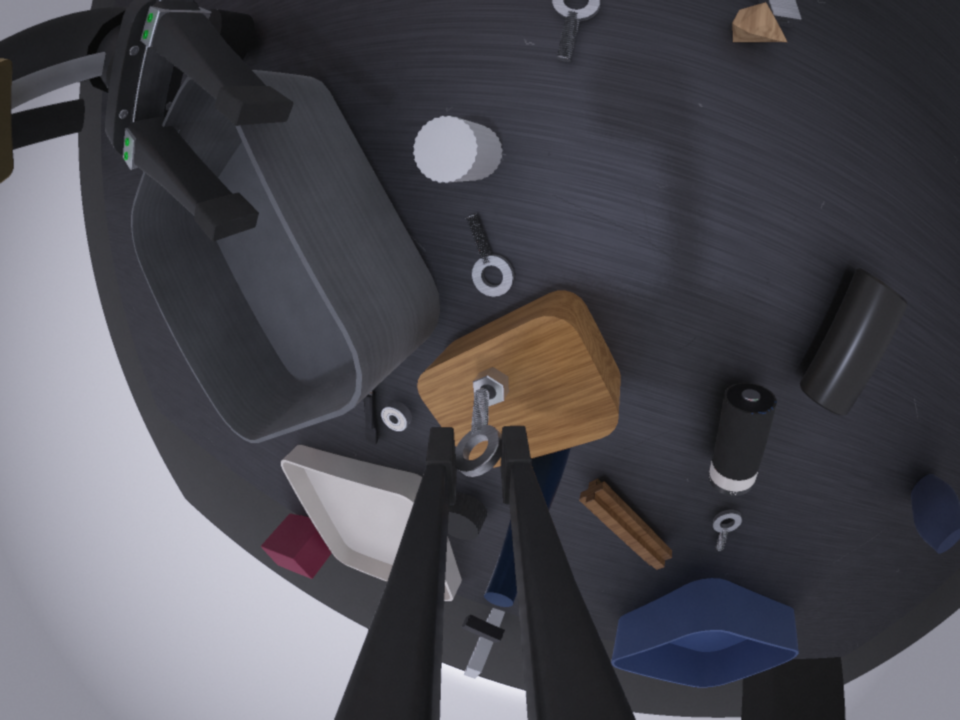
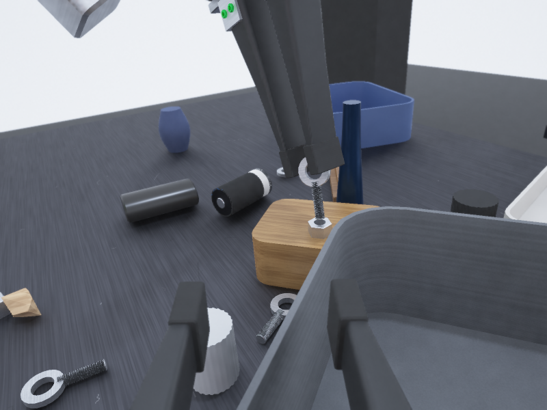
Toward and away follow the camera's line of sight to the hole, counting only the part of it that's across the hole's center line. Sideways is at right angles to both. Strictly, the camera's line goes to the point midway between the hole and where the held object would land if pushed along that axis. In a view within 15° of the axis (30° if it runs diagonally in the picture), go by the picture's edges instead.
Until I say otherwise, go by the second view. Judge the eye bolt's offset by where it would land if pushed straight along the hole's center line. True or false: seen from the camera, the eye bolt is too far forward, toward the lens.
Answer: True

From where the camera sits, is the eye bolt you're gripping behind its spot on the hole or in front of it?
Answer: In front

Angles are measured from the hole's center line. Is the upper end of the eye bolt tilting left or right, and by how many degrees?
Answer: Left, 6 degrees

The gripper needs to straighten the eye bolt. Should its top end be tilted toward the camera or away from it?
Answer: toward

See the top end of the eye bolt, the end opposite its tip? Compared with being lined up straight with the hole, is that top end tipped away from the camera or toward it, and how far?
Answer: Away from the camera, 18 degrees.

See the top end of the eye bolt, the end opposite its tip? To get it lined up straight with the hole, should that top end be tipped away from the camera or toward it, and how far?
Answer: Toward the camera, 18 degrees.
